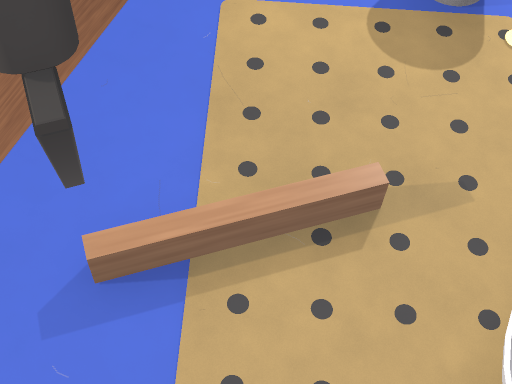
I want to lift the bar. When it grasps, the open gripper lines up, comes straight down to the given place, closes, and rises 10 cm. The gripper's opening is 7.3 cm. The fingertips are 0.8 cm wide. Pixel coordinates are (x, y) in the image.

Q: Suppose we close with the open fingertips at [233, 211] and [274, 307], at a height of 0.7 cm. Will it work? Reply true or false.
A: true
